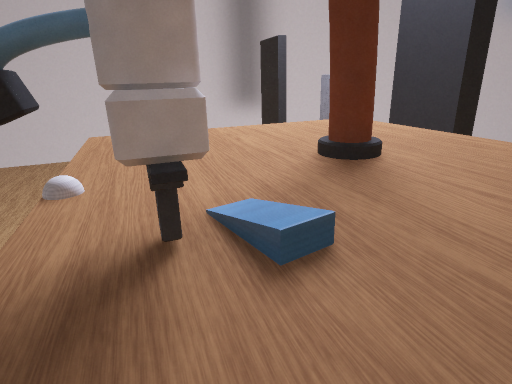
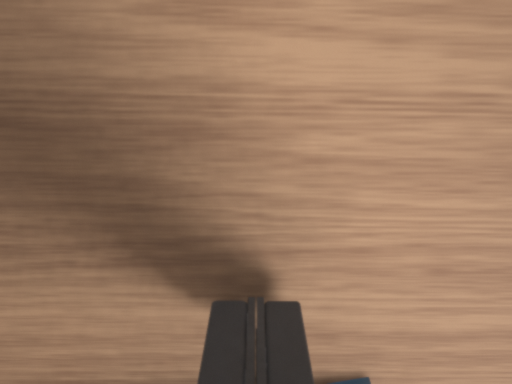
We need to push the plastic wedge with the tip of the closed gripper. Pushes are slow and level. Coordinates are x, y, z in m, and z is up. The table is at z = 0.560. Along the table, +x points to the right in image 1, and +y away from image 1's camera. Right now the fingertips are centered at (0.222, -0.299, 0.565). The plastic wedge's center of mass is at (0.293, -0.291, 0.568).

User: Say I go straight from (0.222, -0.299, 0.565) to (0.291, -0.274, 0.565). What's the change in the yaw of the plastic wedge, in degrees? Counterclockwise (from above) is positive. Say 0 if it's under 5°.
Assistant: -33
